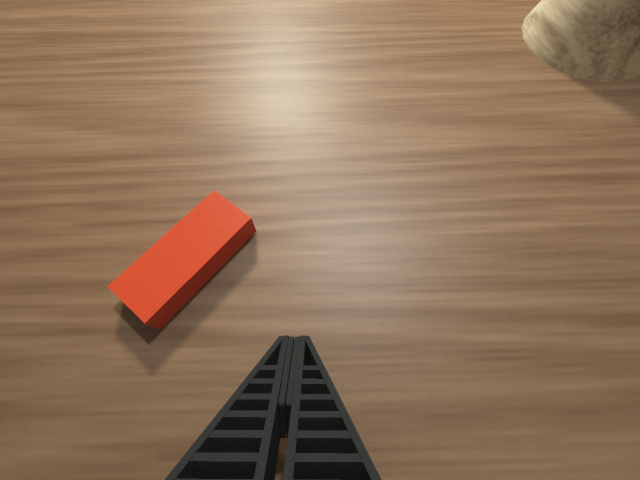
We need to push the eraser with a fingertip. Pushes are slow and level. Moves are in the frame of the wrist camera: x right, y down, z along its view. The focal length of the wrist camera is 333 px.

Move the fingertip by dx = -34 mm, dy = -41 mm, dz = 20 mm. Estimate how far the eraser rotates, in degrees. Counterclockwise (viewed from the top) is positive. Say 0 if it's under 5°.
26

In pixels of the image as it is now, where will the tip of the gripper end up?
(216, 233)
